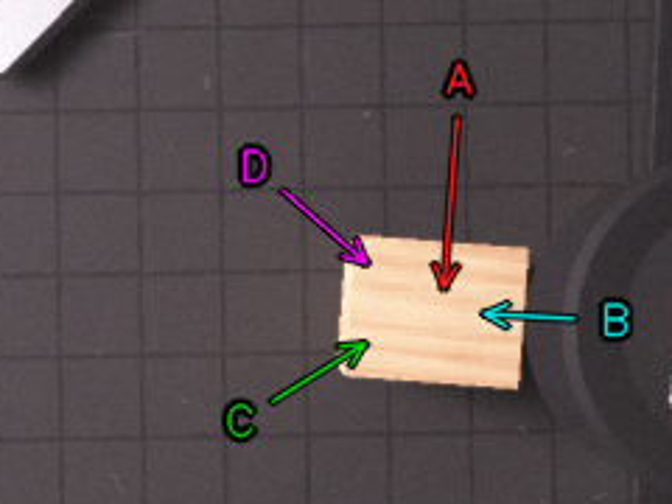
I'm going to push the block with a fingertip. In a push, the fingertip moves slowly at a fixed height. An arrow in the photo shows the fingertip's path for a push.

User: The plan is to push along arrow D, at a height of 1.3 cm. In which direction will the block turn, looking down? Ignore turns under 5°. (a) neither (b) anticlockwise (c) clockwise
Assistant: a
